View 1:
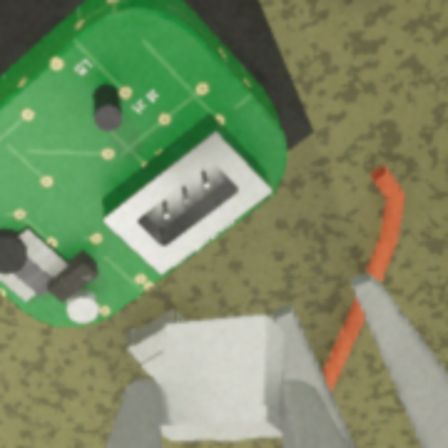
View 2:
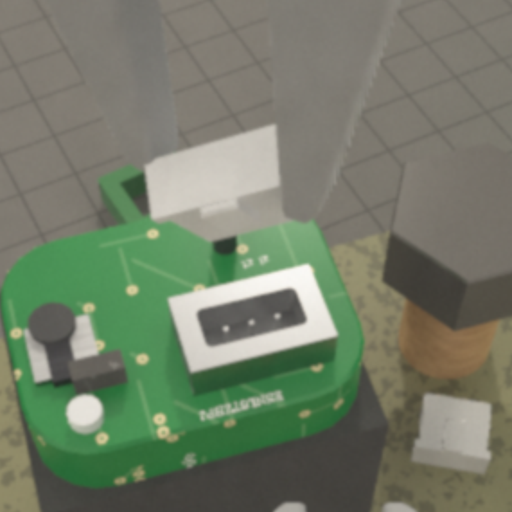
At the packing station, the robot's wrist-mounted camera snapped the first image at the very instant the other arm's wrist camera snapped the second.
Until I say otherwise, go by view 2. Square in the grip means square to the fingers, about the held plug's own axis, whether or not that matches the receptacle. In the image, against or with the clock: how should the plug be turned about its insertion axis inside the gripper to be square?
with the clock

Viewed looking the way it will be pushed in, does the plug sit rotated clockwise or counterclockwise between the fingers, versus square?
counterclockwise

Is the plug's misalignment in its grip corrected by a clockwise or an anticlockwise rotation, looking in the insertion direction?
Clockwise

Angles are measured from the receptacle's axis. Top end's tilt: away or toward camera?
toward

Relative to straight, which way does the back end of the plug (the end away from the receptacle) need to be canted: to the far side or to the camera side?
Far side

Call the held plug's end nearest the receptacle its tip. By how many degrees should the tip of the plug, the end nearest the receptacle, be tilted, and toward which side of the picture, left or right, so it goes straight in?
21° to the left

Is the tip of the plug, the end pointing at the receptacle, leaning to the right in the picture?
Yes

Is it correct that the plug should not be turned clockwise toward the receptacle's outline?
Yes

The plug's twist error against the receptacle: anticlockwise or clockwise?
The twist error is clockwise.

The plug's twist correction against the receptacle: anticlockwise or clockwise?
The twist correction is anticlockwise.

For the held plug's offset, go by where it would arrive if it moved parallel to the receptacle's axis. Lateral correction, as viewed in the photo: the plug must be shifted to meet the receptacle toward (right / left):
Left

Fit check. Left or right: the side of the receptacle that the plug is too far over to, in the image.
Right

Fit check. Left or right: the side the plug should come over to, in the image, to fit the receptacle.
Left

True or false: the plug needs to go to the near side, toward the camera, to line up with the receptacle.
False

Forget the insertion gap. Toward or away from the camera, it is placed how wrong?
Too much toward the camera
